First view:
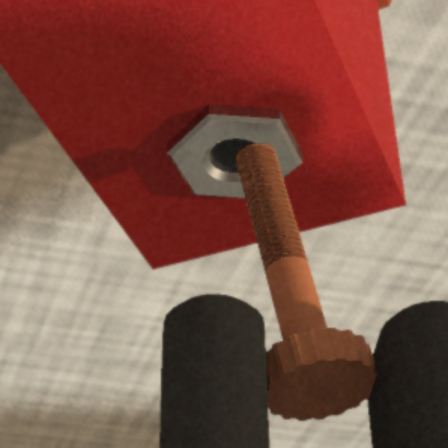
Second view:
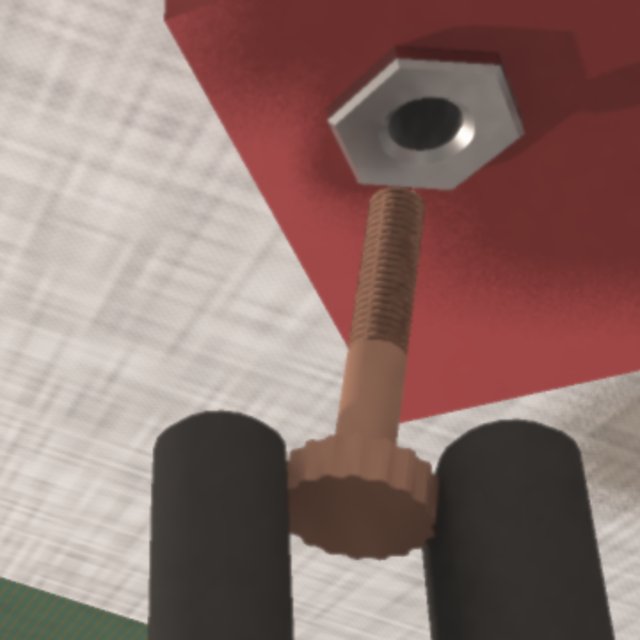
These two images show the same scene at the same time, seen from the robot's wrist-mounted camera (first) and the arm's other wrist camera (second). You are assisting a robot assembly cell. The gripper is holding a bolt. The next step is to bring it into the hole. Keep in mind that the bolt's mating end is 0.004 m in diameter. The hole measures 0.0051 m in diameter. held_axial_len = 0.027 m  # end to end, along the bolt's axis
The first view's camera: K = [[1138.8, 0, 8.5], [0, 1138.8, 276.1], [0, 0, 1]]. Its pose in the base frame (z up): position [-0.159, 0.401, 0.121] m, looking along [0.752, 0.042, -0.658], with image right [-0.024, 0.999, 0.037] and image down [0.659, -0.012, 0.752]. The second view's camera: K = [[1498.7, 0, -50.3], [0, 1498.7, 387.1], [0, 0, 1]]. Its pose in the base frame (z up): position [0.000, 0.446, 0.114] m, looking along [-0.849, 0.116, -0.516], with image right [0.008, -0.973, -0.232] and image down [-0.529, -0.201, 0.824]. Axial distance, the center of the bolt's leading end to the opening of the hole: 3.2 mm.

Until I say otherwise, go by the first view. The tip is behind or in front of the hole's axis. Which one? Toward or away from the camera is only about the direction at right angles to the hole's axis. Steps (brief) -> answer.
The first view: tip at [255, 156], hole at [234, 160]
The second view: tip at [397, 204], hole at [426, 131]
Let g be the gap along the axis, d the offset away from the first view's camera, and s the offset to the right in the first view
s ≈ 2.0 mm
In the first view it looks -0.3 mm out along the axis: 0.73 g + 0.68 d - 0.01 s = -0.3
In the second view it looks 4.8 mm out along the axis: 0.7 g - 0.71 d - 0.11 s = 4.8
Solving: g = 3.2 mm, d = -3.9 mm
So: in front

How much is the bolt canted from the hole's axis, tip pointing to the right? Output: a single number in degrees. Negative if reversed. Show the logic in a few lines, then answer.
Tip at [255, 156]
20 mm back along its center line: [301, 323]
If it were straight, that would be at [262, 325]
The difference has a component of 39.9 px to the right
At about 11.87 px/mm, that's 39.9 / 11.87 = 3.4 mm
Its tail end leans asin(3.4 / 20) = 10° that way, so its tip points to the left
So: -10

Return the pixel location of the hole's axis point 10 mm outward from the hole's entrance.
[236, 237]

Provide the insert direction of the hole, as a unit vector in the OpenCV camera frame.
[0.10, -0.80, 0.59]

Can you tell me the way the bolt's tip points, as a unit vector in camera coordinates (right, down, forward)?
[-0.07, -0.79, 0.62]

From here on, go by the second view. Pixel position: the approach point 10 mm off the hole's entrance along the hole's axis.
[439, 235]

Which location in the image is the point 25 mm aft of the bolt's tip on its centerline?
[358, 493]

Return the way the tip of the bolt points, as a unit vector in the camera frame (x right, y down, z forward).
[0.26, -0.79, 0.56]

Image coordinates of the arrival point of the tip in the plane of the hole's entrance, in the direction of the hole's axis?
[393, 172]

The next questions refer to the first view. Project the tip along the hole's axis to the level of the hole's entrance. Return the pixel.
[254, 132]
